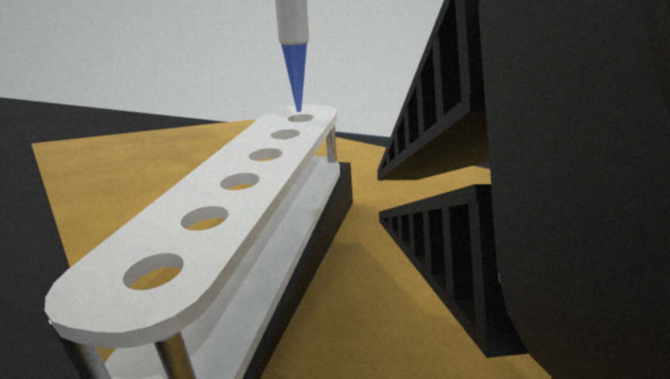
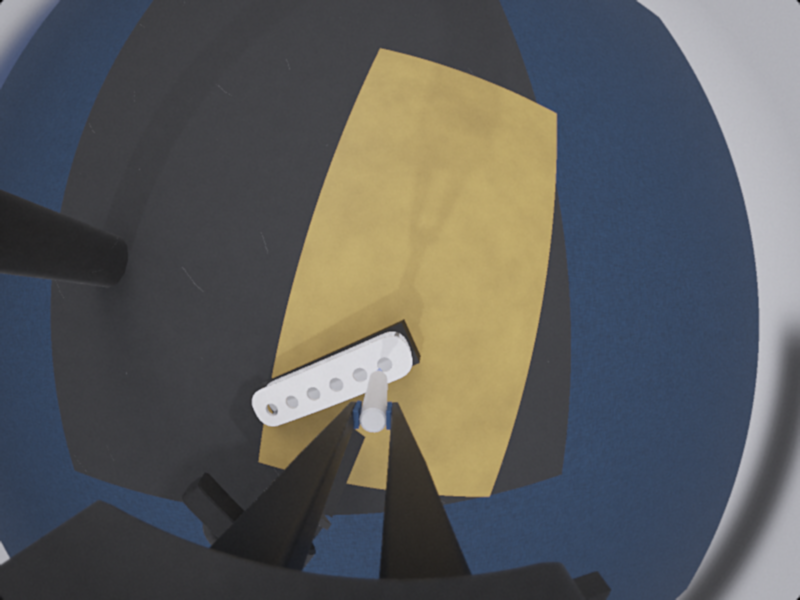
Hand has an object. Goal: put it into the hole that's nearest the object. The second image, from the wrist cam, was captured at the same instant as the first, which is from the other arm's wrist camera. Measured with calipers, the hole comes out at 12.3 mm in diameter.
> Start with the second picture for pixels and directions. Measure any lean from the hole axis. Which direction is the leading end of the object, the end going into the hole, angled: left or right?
left
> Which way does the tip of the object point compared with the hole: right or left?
Left
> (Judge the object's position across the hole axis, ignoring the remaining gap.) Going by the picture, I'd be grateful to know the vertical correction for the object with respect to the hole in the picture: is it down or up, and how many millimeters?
Up, 2.7 mm
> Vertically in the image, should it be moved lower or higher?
Higher
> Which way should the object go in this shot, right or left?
It should go right.
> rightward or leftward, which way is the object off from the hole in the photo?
leftward
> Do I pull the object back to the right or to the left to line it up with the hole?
right
